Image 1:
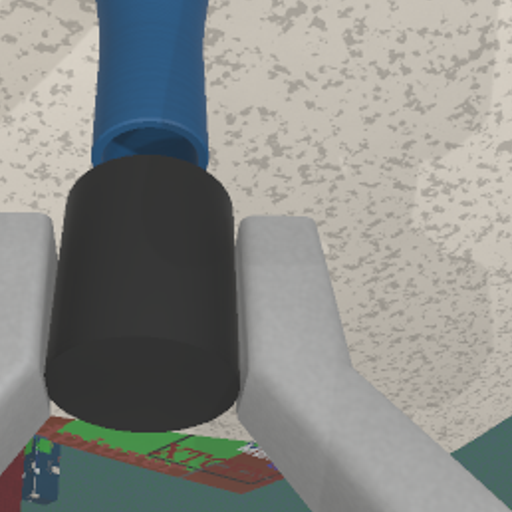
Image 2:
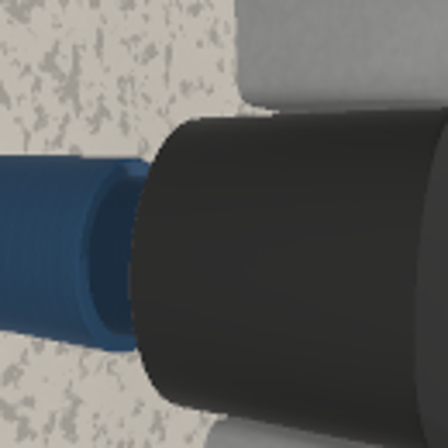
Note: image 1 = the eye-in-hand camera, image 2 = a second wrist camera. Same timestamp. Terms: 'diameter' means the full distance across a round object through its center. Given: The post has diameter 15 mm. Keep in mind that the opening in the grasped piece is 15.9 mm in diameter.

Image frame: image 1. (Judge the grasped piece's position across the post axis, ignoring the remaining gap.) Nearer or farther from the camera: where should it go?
nearer

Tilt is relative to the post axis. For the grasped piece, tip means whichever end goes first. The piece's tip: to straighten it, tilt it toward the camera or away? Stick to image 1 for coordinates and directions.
Toward, by 3.3°.
